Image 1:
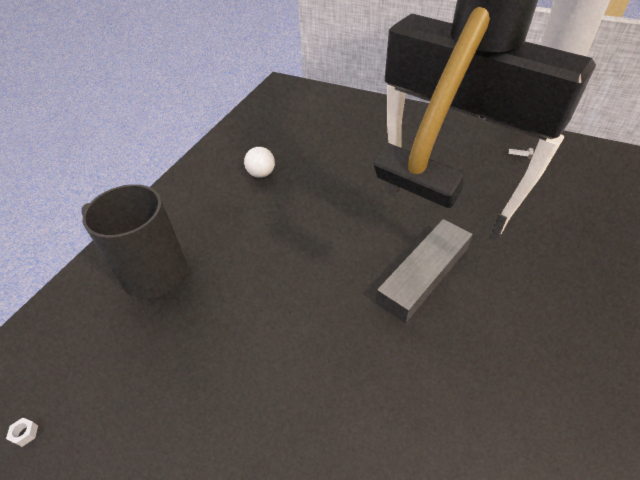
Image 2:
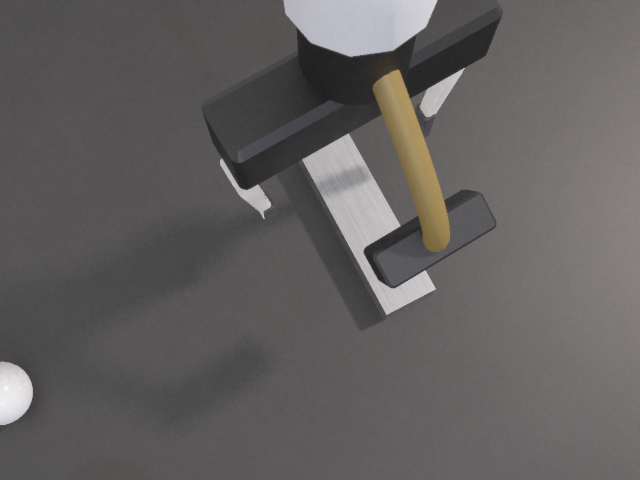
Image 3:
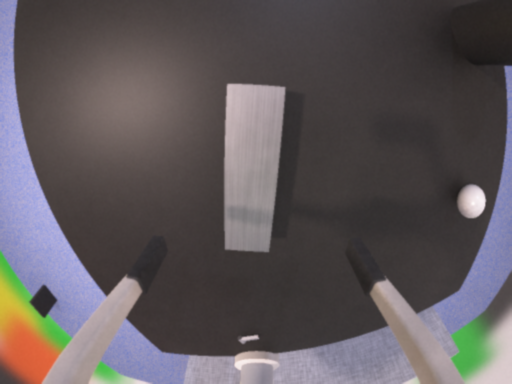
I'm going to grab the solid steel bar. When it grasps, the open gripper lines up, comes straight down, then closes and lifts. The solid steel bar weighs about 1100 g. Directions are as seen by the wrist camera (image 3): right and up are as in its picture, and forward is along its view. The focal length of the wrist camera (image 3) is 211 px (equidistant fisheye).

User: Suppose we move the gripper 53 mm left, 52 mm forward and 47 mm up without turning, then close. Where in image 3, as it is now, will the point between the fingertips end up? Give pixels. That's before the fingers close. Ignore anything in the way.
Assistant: [191, 173]

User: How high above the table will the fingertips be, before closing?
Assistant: 13 mm

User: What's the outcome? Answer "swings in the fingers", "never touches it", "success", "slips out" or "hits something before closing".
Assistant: hits something before closing
